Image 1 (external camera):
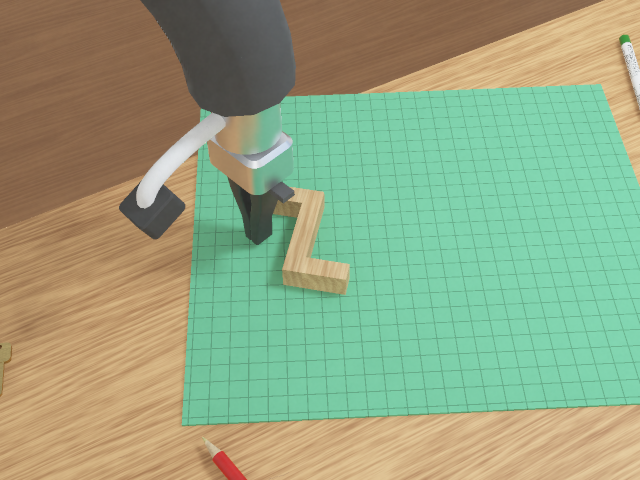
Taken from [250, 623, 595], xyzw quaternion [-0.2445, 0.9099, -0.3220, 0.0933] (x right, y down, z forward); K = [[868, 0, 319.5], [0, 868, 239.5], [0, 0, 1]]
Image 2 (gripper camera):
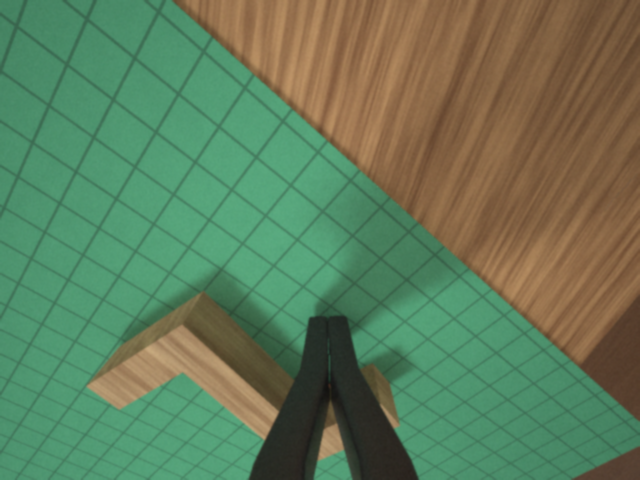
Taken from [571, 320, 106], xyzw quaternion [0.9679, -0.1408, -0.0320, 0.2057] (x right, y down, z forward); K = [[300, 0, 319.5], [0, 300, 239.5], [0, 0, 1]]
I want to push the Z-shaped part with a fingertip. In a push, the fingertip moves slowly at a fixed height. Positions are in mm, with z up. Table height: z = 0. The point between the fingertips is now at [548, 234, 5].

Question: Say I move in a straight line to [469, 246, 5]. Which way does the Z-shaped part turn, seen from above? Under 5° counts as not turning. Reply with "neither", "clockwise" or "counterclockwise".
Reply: counterclockwise

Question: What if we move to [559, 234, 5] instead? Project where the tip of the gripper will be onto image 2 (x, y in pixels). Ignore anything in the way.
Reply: [353, 328]

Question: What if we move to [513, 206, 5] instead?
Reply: [273, 393]

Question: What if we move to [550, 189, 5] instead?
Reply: [357, 402]
